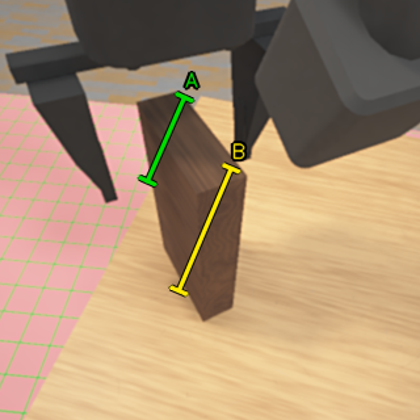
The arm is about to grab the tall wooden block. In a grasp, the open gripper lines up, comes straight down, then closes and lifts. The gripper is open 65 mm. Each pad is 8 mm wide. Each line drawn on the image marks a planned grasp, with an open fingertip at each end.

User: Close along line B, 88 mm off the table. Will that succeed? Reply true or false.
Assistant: false
